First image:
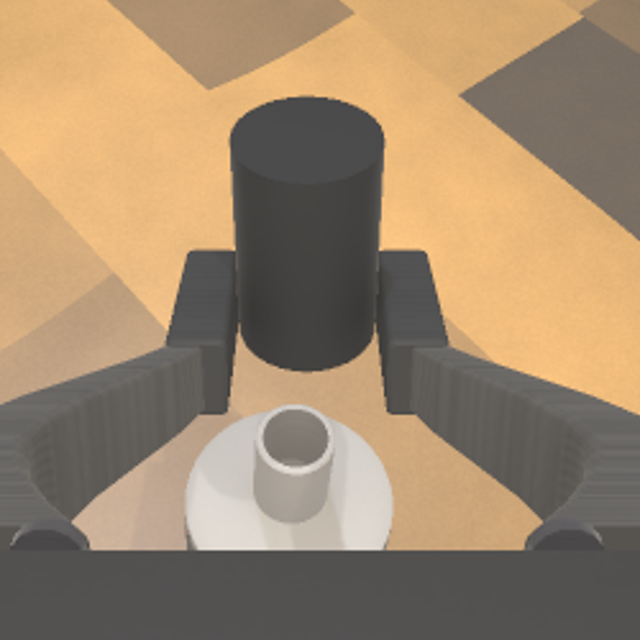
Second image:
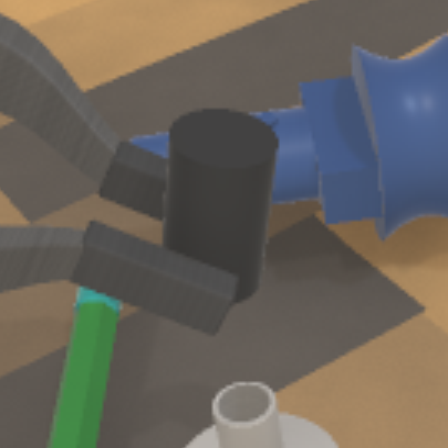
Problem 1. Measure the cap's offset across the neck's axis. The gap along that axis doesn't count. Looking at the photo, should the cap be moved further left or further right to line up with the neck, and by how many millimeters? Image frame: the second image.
Further right, 2 mm
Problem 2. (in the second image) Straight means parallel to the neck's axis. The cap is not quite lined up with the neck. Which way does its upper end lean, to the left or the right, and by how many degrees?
To the right, 12°
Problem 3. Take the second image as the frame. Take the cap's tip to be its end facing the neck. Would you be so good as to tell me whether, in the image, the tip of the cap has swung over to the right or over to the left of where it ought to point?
It has swung 12° over to the left.
